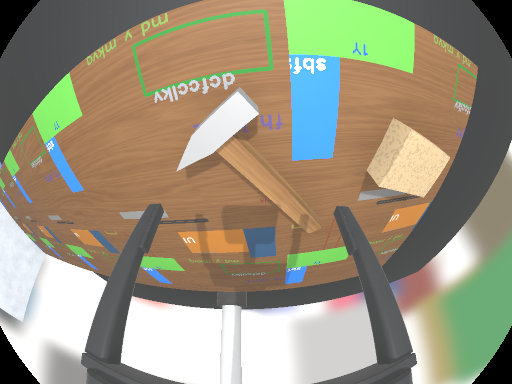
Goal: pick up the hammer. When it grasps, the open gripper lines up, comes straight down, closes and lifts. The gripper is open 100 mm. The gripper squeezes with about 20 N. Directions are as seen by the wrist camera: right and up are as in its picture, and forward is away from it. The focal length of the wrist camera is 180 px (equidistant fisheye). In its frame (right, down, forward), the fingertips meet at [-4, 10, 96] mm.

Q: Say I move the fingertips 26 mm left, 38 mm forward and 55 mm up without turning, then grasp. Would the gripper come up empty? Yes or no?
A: No
